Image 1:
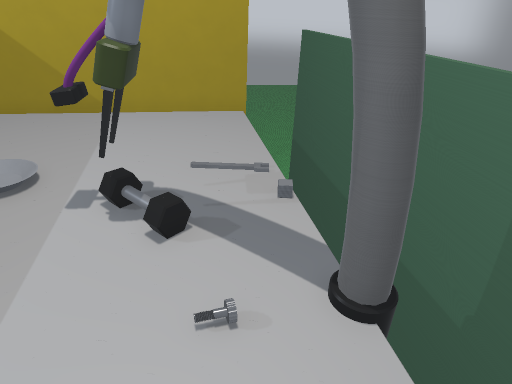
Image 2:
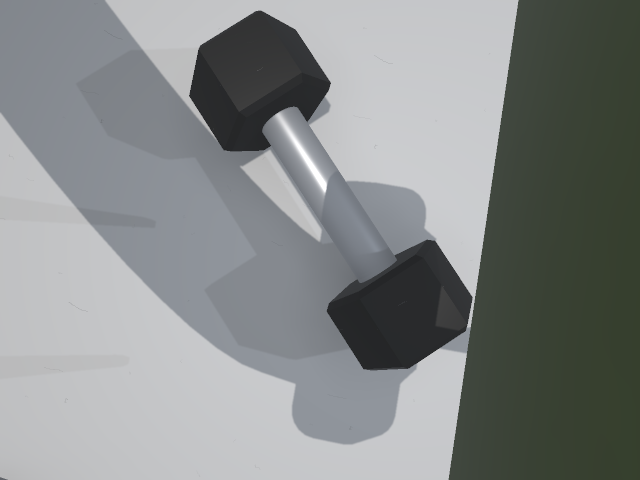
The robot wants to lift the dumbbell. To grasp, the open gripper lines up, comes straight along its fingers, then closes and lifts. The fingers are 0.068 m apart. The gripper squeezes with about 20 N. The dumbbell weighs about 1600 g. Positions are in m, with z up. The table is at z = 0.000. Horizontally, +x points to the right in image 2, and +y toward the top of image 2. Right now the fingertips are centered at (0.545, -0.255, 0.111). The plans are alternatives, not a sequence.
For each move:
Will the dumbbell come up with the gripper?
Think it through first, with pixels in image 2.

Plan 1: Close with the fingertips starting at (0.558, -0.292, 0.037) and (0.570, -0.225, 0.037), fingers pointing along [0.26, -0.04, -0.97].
Open fingertips: (454, 365) and (473, 238)
Their height above the table: 0.037 m
Way in: clear.
The fingers overlap it by 0.027 m from their tips.
They meet a corner or a slope.
That's too steep for friction to hold.
Answer: No.

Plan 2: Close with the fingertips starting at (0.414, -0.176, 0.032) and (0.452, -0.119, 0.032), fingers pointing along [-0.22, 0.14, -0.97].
Open fingertips: (188, 150) and (256, 51)
Their height above the table: 0.032 m
Way in: a finger hits the dumbbell at (265, 30).
Answer: No.
